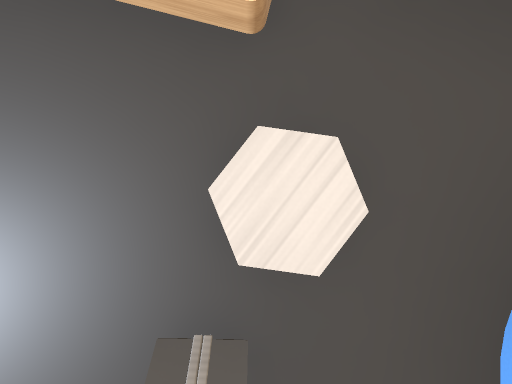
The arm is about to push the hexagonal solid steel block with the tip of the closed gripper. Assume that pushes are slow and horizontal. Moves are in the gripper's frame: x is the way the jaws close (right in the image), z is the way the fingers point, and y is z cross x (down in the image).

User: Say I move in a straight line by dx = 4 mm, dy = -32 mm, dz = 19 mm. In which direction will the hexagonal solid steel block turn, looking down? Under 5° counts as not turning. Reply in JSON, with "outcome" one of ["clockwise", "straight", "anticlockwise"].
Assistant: {"outcome": "clockwise"}

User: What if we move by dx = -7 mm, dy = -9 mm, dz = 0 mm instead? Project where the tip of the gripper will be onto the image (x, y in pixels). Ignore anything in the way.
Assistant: (170, 329)

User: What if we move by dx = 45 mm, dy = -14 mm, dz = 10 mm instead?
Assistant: (393, 289)
